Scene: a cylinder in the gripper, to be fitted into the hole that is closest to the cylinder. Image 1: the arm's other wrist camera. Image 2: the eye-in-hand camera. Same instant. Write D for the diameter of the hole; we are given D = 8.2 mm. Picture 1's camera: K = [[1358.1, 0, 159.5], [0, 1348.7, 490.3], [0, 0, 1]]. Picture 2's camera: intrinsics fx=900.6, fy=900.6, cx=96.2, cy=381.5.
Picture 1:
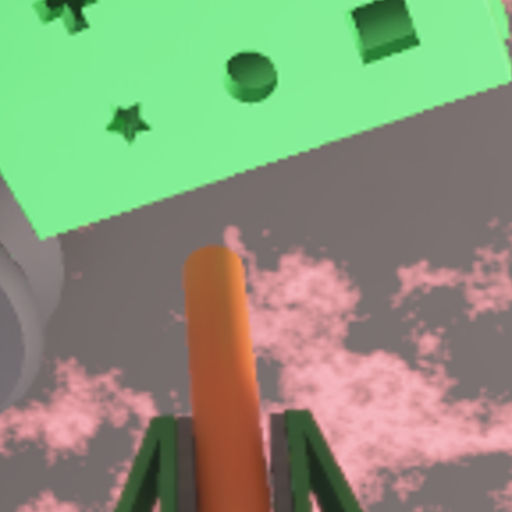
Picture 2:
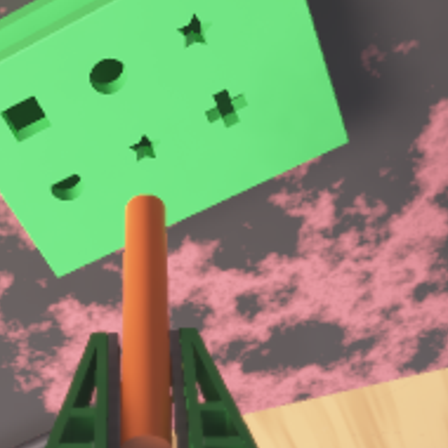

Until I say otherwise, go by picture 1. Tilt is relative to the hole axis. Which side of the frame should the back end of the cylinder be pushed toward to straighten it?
Left
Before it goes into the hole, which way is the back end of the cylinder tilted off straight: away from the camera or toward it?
The back end is tilted 2° toward the camera.
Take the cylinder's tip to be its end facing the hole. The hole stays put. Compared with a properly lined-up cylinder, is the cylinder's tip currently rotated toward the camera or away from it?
The tip is rotated 2° away from the camera.
